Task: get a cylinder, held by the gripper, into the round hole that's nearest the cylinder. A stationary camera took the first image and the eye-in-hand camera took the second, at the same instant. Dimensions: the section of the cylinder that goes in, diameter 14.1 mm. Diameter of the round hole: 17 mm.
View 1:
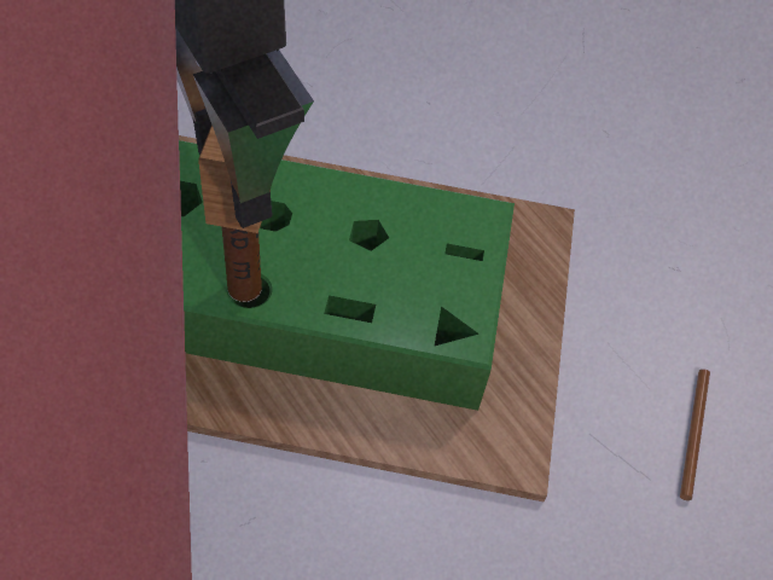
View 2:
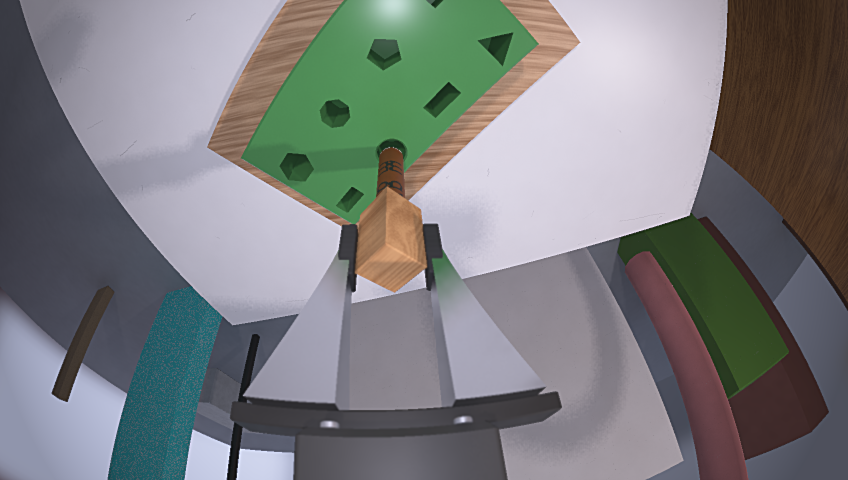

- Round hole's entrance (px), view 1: (249, 289)
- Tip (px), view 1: (244, 287)
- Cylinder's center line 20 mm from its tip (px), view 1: (242, 259)
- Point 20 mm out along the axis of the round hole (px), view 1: (247, 261)
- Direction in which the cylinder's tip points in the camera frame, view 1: [-0.07, 0.57, 0.82]
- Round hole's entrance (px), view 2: (391, 153)
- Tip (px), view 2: (391, 158)
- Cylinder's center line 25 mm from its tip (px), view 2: (390, 180)
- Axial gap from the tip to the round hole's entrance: 2.4 mm
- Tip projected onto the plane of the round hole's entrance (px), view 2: (391, 156)
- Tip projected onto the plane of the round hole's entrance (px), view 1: (244, 291)
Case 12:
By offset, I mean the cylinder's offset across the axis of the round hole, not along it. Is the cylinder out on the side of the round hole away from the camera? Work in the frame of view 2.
Yes
